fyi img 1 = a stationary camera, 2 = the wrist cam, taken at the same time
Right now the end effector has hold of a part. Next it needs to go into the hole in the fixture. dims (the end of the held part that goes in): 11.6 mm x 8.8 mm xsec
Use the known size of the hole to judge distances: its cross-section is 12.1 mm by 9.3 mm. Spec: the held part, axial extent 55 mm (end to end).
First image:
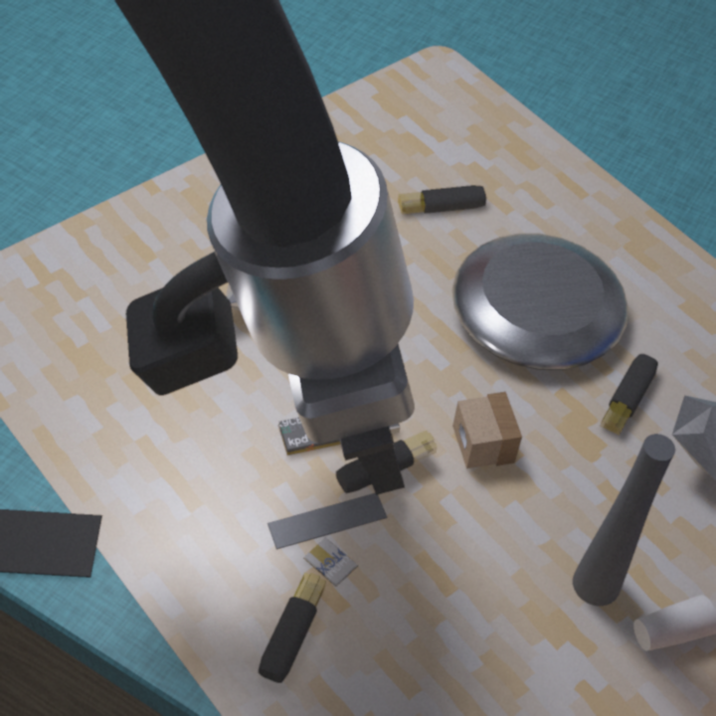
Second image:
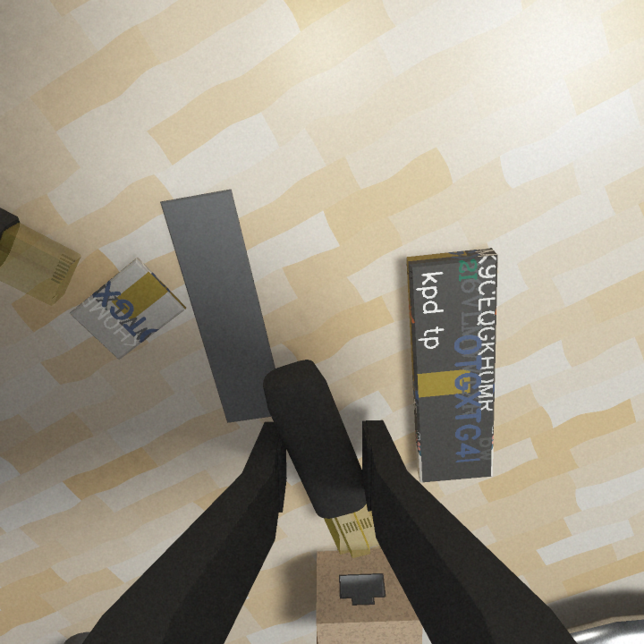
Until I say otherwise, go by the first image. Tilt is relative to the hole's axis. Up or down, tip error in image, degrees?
Up 14°
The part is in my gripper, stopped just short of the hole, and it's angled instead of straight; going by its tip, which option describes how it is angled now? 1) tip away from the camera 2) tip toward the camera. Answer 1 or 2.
1
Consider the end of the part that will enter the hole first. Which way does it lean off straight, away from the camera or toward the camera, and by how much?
Away from the camera, 8°
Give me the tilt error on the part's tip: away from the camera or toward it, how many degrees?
Away from the camera, 8°
